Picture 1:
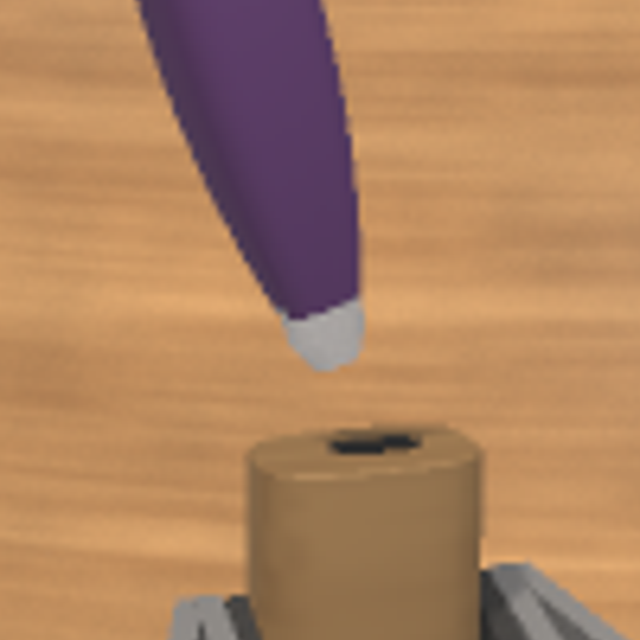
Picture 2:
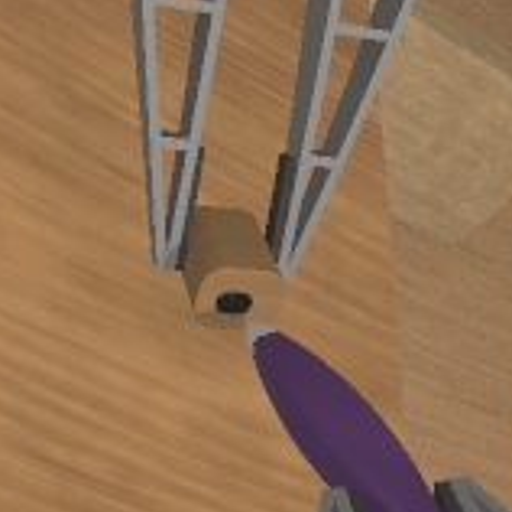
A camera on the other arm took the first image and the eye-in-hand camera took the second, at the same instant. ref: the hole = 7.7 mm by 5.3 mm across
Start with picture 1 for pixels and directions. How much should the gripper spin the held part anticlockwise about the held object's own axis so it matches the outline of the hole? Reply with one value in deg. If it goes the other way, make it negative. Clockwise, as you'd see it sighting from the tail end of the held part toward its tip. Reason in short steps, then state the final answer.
Across its tip, its midline runs from (315, 372) to (357, 354)
Matched to the hole, that would run from (314, 371) to (359, 355)
So it's rolled about 12° anticlockwise
Final answer: -12

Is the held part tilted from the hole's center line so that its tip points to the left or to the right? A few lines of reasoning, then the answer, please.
Tip at (336, 363)
30 mm back along its center line: (235, 22)
If it were straight, that would be at (329, 3)
The difference has a component of 94.6 px to the left
At about 12.27 px/mm, that's 94.6 / 12.27 = 7.7 mm
Its tail end leans asin(7.7 / 30) = 15° that way, so its tip points to the right
Final answer: right

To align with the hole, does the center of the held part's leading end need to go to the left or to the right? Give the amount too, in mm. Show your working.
Tip at (336, 363), hole at (375, 445)
Gap along the axis ≈ 7.1 mm
Pushed straight in, it lands at (336, 445)
Its miss has a component of 38.6 px to the left
Scale that way ≈ 12.23 px/mm
Offset = 38.6 / 12.23 = 3.2 mm
Final answer: right, 3.2 mm
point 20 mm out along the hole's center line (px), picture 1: (373, 209)
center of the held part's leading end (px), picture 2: (254, 329)
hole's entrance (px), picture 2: (233, 303)
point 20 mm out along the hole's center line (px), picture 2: (256, 364)
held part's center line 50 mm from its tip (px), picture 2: (395, 501)
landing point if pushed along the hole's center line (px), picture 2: (246, 308)

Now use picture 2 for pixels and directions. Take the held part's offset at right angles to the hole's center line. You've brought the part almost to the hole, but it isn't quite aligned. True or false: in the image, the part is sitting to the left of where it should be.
False

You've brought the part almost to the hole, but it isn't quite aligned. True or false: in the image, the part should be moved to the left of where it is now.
True
